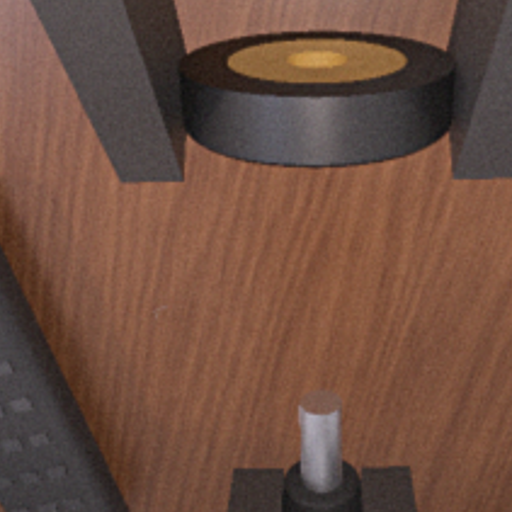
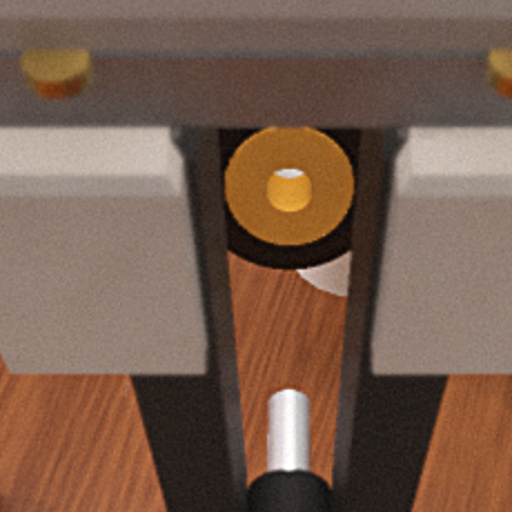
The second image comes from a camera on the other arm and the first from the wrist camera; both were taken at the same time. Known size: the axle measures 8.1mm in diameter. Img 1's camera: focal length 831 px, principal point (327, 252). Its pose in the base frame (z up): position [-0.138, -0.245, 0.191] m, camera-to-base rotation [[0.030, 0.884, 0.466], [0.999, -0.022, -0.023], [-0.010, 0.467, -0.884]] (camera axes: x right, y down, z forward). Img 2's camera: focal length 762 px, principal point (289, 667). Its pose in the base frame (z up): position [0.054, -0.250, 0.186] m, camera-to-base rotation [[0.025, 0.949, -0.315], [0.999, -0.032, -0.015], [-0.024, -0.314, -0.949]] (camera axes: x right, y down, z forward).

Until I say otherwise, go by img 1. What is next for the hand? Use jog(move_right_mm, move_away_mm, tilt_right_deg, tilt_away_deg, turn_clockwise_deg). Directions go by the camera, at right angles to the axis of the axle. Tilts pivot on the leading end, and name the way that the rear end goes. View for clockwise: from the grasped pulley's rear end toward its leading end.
jog(0.0, 0.0, 0, 0, 0)

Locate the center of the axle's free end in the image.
(320, 402)

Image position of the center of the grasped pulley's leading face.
(317, 122)

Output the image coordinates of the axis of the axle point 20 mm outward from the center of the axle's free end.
(319, 312)

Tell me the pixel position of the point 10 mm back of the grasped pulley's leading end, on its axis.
(317, 60)

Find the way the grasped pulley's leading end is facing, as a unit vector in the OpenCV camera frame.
[0.01, 0.89, 0.45]

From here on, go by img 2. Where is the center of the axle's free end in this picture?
(289, 405)

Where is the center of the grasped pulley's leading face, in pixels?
(289, 190)

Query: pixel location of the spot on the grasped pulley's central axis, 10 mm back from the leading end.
(289, 157)

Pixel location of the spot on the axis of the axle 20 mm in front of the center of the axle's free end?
(289, 321)

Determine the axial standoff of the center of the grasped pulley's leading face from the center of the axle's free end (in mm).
55.4 mm

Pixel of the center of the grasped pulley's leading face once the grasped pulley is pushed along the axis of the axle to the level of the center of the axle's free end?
(289, 405)

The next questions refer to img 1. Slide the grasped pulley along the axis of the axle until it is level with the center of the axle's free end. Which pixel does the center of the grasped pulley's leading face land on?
(320, 402)
